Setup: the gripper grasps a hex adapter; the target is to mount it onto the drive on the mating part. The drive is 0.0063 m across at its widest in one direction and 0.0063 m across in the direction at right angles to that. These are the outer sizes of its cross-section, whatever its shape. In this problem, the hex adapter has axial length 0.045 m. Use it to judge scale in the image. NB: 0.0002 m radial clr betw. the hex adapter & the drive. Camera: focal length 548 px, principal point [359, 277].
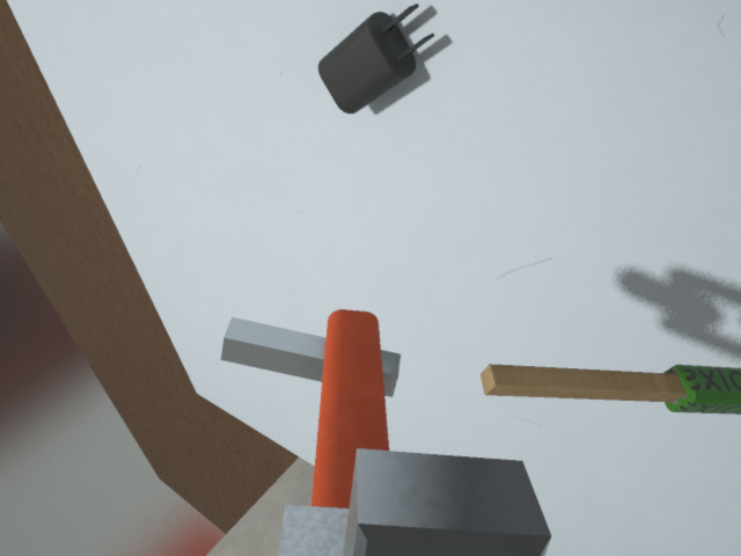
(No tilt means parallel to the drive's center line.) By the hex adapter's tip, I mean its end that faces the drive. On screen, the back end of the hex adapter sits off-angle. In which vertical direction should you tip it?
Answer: Down

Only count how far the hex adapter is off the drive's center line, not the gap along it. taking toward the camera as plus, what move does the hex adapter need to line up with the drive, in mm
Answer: +6.6 mm

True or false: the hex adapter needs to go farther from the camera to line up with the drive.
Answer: False

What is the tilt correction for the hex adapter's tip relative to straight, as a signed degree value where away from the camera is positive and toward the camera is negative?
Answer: +11.6°
